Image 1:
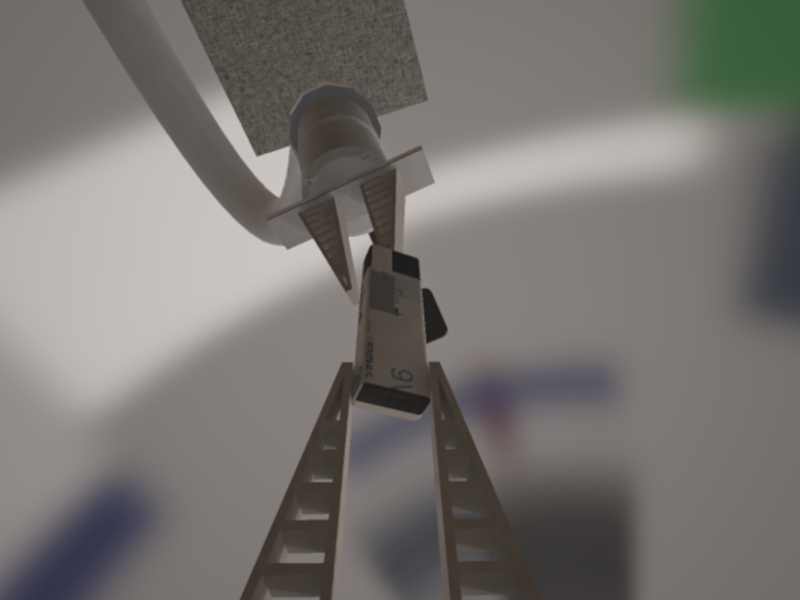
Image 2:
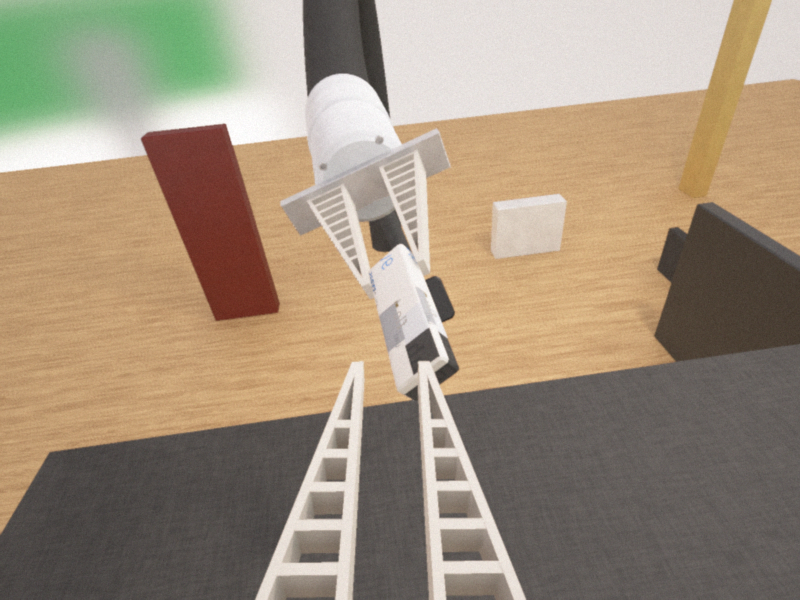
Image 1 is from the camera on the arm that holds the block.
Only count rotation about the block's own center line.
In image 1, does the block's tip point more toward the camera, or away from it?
away
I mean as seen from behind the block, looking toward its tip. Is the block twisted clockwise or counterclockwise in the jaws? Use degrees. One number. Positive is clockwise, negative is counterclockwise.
+20.6
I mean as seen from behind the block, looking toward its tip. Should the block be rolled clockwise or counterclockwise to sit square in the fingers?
counterclockwise
